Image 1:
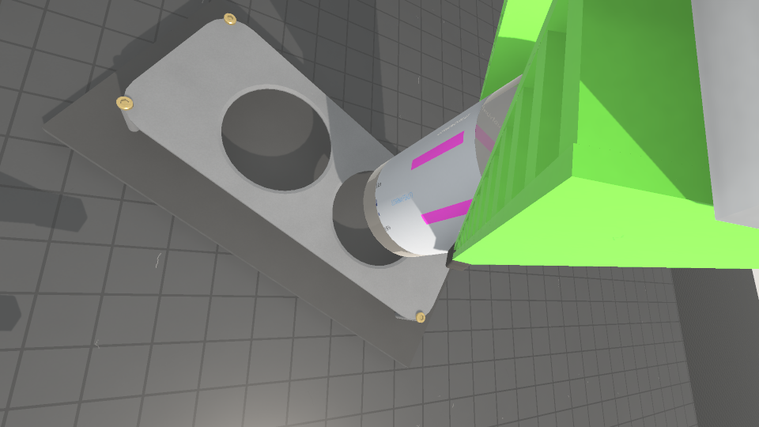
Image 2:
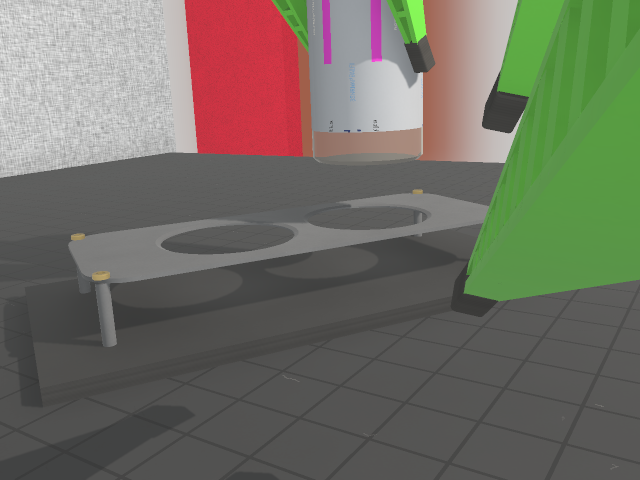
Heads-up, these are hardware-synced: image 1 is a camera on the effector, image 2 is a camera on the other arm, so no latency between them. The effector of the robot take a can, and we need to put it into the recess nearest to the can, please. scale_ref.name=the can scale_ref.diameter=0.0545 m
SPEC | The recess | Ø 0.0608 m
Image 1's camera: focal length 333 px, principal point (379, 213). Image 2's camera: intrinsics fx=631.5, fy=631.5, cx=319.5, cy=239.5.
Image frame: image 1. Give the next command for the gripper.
It's lined up and straight, so slide it straight in.
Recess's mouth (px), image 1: (378, 216)
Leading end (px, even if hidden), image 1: (406, 207)
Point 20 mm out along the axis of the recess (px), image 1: (395, 210)
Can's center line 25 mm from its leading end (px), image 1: (433, 197)
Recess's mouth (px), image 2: (366, 215)
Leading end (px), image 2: (367, 158)
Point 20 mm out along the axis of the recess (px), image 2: (365, 176)
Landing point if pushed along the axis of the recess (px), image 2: (368, 214)
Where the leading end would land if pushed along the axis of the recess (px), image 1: (381, 217)
